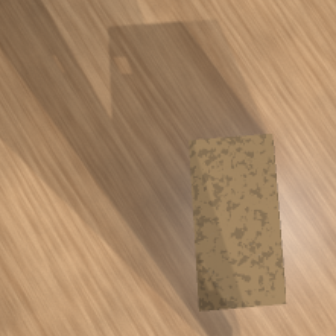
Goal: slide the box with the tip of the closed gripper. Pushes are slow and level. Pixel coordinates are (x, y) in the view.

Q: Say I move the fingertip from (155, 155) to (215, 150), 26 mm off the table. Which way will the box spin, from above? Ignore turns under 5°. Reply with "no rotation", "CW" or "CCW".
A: CW

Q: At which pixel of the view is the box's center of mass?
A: (240, 221)
